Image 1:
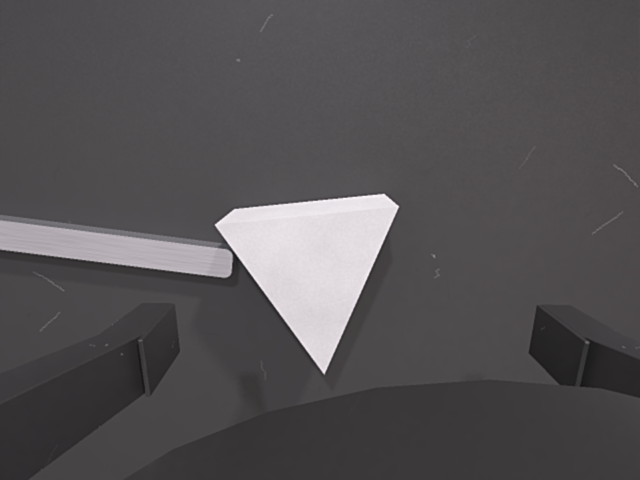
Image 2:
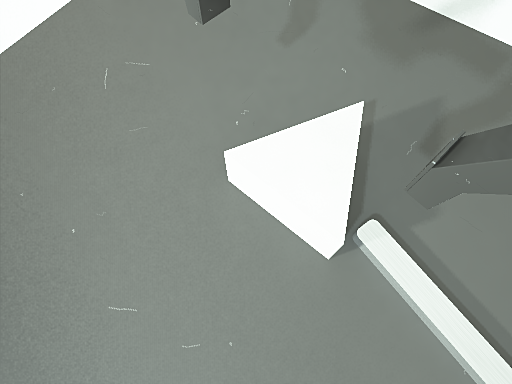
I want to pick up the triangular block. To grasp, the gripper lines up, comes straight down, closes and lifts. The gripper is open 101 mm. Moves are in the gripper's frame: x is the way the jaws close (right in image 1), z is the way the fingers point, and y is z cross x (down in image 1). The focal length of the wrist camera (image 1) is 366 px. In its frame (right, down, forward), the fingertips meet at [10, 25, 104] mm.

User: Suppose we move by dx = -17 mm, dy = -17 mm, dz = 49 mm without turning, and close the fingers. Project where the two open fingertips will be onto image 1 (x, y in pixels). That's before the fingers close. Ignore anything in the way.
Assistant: [178, 228] and [429, 229]

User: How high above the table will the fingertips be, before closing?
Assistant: 20 mm

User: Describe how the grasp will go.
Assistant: It's held firmly, and lifts cleanly.

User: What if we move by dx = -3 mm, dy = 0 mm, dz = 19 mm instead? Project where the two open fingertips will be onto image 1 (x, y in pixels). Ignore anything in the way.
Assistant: [189, 300] and [491, 301]

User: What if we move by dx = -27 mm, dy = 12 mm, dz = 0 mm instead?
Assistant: [91, 362] and [435, 364]

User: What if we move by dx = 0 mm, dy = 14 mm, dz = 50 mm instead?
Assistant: [225, 300] and [461, 301]

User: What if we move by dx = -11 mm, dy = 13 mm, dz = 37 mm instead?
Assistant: [189, 310] and [447, 311]
